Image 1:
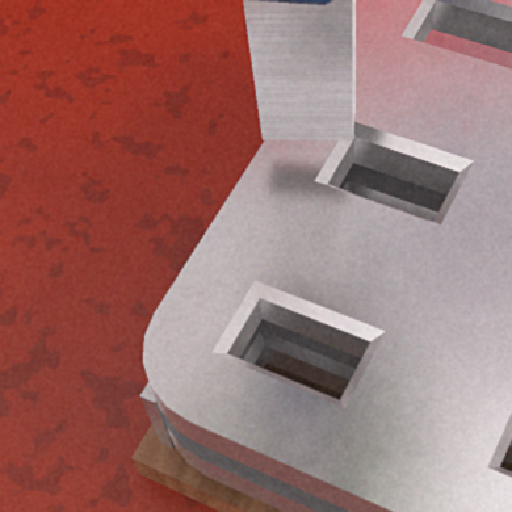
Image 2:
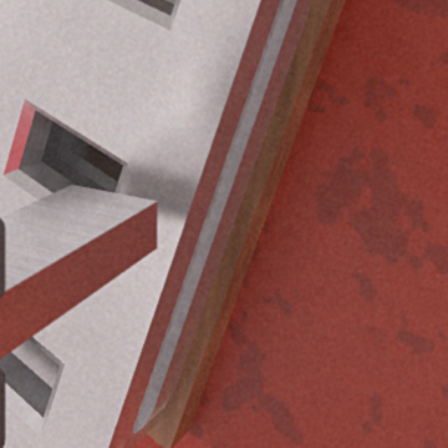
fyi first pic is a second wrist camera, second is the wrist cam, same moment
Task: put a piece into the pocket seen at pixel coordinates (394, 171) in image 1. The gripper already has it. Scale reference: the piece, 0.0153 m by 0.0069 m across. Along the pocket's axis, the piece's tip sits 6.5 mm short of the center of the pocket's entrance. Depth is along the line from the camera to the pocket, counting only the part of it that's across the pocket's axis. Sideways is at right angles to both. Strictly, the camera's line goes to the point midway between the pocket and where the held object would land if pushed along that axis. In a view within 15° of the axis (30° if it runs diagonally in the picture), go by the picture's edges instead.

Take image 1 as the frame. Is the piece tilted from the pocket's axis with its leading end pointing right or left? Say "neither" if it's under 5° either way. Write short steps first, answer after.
Leading end at [309, 124]
20 mm back along its center line: [301, 15]
If it were straight, that would be at [308, 15]
The difference has a component of 6.9 px left
At about 6.8 px/mm, that's 6.9 / 6.8 = 1.0 mm
Its tail end leans asin(1.0 / 20) = 3° that way, so its leading end points right
Answer: neither
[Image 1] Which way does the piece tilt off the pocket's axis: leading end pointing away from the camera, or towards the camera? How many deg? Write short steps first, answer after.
Leading end at [309, 124]
20 mm back along its center line: [301, 15]
If it were straight, that would be at [308, 15]
The difference has a component of 0.0 px towards the camera
At about 4.88 px/mm, that's 0.0 / 4.88 = 0.0 mm
Its tail end leans asin(0.0 / 20) = 0° that way
Answer: 0°
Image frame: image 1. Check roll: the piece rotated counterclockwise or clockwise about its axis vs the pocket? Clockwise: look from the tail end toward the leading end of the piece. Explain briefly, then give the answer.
Across its leading end, its midline runs from [265, 124] to [354, 124]
Matched to the pocket, that would run from [269, 112] to [350, 136]
So it's rolled about 20° counterclockwise
Answer: Counterclockwise
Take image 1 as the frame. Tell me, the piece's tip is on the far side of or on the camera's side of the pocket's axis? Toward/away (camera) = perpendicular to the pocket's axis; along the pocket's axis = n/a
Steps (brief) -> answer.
Image 1: leading end at [309, 124], pocket at [394, 171]
Image 2: leading end at [113, 215], pocket at [62, 169]
Let g be the gap along the axis, d the offset away from image 1's camera, and s the offset to the right in image 1
s ≈ -15.1 mm
In image 1 it looks 6.2 mm out along the axis: 0.69 g + 0.72 d + 0.05 s = 6.2
In image 2 it looks 9.0 mm across the axis (down is positive): 0.92 d - 0.39 s = 9.0
Solving: g = 6.6 mm, d = 3.4 mm
Answer: Far side
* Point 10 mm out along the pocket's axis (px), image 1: [400, 125]
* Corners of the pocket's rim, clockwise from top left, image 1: [355, 129], [461, 164], [435, 214], [327, 177]
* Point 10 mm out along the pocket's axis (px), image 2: [22, 184]
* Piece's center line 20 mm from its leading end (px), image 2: [29, 262]
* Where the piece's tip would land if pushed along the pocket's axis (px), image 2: [136, 203]
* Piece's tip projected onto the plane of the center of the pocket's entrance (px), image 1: [309, 153]
